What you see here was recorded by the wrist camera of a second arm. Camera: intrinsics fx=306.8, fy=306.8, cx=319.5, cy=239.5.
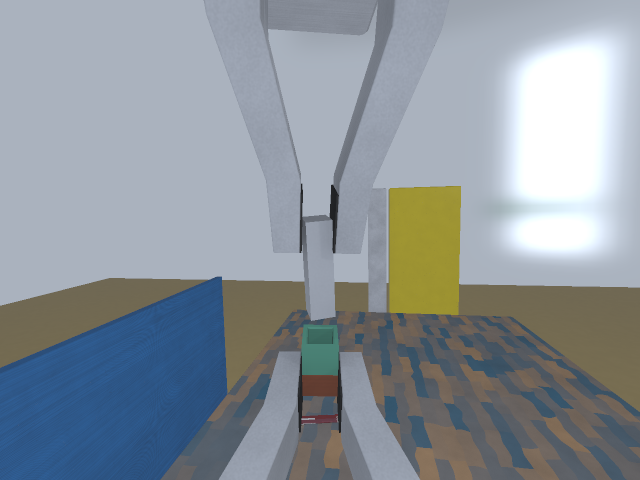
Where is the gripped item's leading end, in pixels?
x=320, y=312

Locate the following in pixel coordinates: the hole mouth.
x=320, y=335

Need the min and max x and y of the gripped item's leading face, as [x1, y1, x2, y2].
[306, 305, 335, 320]

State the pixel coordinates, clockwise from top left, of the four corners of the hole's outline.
x=308, y=327, x=332, y=327, x=333, y=343, x=307, y=343

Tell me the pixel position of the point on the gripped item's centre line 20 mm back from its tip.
x=318, y=265

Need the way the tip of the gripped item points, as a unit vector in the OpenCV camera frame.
[0.04, 0.96, 0.29]

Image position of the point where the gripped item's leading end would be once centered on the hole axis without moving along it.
x=320, y=318

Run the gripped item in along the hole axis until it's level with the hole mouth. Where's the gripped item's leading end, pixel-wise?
x=320, y=329

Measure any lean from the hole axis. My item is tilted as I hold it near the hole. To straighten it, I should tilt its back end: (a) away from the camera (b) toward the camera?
b

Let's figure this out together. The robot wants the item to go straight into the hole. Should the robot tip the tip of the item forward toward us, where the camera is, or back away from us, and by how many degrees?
Back away from us, 2.1 degrees.

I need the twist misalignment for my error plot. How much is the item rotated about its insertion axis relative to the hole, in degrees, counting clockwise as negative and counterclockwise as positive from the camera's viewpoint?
14.1°

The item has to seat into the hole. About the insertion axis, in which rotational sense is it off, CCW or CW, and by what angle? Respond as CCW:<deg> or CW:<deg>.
CCW:14.1

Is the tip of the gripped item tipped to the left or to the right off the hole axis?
Right

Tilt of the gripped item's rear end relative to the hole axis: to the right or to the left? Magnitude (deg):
2.6 deg left

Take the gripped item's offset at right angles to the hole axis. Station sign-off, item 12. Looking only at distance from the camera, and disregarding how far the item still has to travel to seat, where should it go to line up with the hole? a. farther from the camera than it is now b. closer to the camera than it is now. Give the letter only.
b

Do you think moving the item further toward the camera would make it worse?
No

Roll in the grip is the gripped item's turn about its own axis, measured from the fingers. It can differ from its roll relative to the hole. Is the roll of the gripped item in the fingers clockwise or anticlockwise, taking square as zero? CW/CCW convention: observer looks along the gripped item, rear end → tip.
Anticlockwise
